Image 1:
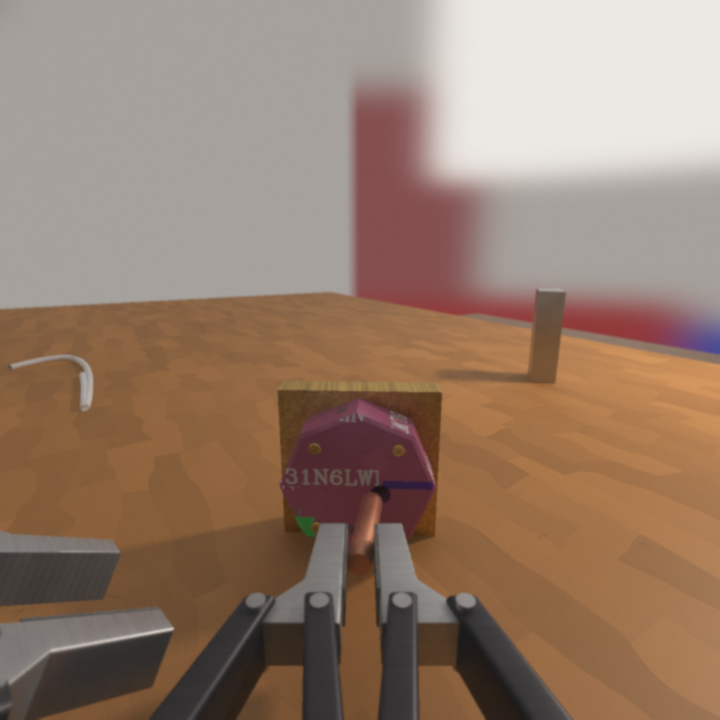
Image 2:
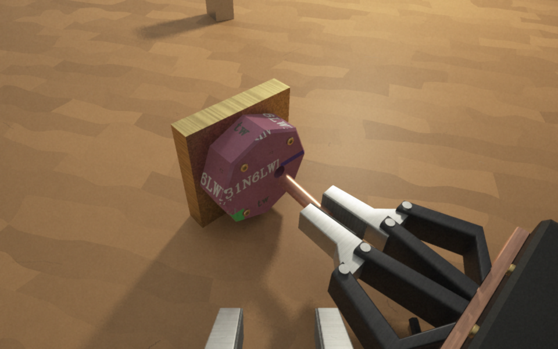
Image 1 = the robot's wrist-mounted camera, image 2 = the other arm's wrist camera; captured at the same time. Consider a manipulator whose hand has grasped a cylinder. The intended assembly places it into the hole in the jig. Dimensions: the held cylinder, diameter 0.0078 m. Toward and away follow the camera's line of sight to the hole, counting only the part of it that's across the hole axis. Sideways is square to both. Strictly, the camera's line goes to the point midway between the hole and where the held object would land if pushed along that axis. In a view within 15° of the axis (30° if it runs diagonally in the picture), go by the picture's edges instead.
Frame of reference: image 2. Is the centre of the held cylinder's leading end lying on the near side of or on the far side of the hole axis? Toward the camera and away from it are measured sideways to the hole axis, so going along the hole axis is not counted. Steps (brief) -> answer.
Image 2: tip at (283, 179), hole at (279, 172)
Image 1: tip at (372, 501), hole at (380, 494)
Let g be the gap along the axis, d the offset away from image 2's camera, and s the offset downward in image 2
s ≈ 1.8 mm
In image 2 it looks 4.3 mm out along the axis: 0.85 g + 0.52 d = 4.3
In image 1 it looks -3.1 mm across the axis (right is positive): 0.59 d - 0.81 s = -3.1
Solving: g = 6.8 mm, d = -2.8 mm
So: near side
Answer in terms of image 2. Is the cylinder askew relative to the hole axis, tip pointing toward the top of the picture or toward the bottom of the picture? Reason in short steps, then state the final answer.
Tip at (283, 179)
20 mm back along its center line: (307, 200)
If it were straight, that would be at (309, 199)
The difference has a component of 2.7 px toward the bottom of the picture
At about 1.91 px/mm, that's 2.7 / 1.91 = 1.4 mm
Its back end leans asin(1.4 / 20) = 4° that way, so its tip points toward the top of the picture
So: up
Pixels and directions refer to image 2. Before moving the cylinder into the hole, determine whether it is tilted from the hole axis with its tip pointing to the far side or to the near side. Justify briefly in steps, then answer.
Tip at (283, 179)
20 mm back along its center line: (307, 200)
If it were straight, that would be at (309, 199)
The difference has a component of 1.0 px to the near side
At about 0.82 px/mm, that's 1.0 / 0.82 = 1.2 mm
Its back end leans asin(1.2 / 20) = 3° that way, so its tip points to the far side
So: far side
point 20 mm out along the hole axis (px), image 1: (380, 525)
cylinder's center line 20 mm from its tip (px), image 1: (365, 533)
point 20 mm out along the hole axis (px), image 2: (304, 191)
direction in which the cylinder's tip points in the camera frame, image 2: [-0.61, -0.55, 0.57]
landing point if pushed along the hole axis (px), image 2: (275, 173)
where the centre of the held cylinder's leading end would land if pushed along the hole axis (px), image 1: (372, 491)
